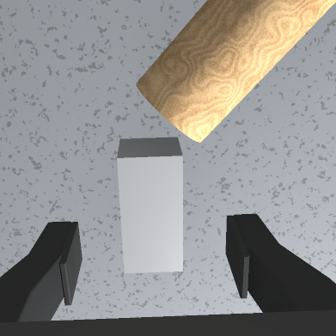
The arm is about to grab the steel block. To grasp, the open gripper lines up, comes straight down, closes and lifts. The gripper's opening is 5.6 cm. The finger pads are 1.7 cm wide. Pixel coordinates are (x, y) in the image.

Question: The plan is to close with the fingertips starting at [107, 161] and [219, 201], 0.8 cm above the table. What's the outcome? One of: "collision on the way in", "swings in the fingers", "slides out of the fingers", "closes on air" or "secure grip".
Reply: secure grip
